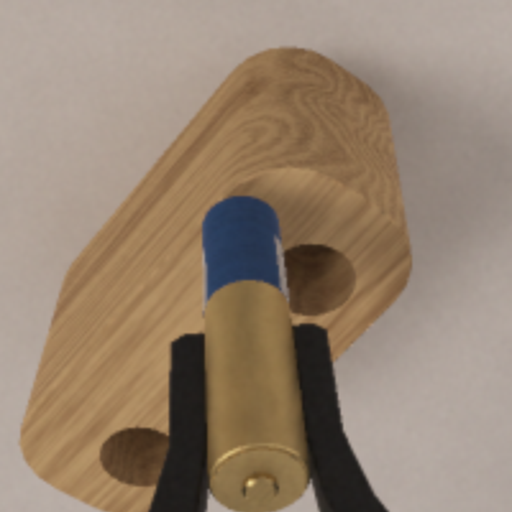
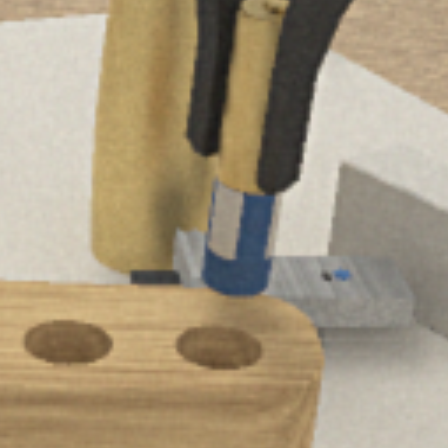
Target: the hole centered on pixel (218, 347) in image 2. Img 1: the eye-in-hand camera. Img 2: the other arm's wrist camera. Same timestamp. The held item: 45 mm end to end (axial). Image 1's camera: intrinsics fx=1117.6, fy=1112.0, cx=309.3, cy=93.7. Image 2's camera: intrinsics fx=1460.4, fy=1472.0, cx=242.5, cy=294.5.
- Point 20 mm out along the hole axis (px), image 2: [232, 222]
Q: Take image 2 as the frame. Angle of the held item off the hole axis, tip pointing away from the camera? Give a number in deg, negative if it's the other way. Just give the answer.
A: 5
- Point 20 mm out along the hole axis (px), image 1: [313, 376]
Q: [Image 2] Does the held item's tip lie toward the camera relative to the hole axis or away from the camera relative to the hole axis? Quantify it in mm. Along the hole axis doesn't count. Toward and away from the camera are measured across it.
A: 15 mm away
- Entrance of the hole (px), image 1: [311, 280]
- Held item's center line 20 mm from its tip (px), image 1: [248, 324]
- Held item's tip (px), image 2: [234, 280]
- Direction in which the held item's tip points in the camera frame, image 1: [-0.10, -0.50, 0.86]
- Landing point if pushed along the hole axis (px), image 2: [232, 299]
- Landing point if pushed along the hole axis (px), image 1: [241, 212]
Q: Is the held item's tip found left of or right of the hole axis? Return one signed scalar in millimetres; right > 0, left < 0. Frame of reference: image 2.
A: 1
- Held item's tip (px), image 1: [240, 225]
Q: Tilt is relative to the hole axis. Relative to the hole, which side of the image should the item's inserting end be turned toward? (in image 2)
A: Right
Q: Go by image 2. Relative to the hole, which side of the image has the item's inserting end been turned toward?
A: Left
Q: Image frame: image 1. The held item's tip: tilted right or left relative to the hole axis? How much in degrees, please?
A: 5° left
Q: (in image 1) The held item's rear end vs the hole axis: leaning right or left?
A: Right
